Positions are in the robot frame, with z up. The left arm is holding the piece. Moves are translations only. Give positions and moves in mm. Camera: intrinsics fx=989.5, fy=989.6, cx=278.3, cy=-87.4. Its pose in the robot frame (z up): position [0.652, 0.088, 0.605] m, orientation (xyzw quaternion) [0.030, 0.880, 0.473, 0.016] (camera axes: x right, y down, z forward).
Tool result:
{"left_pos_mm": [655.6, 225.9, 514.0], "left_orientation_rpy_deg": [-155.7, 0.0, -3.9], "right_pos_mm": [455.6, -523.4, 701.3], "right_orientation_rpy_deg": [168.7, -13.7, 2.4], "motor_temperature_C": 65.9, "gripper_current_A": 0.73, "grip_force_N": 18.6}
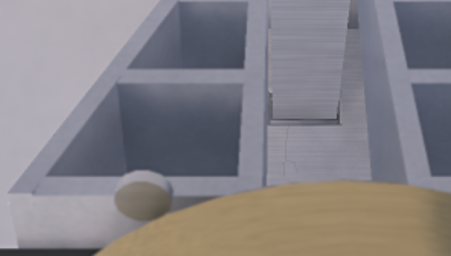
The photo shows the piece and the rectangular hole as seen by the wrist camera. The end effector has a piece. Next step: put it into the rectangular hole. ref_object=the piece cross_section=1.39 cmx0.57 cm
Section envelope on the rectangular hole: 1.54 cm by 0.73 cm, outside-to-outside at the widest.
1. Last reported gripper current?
0.73 A

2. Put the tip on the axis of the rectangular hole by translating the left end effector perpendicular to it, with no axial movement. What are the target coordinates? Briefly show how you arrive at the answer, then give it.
Now at [655.6, 225.9, 514.0]
Move by [-0.2, 0.0, -0.6]
x: 655.6 - 0.2 = 655.4
y: 225.9 + 0.0 = 225.9
z: 514.0 - 0.6 = 513.4
Final answer: [655.4, 225.9, 513.4]

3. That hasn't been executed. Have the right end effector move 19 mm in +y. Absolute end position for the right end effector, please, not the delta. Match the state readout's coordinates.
[455.6, -504.4, 701.3]
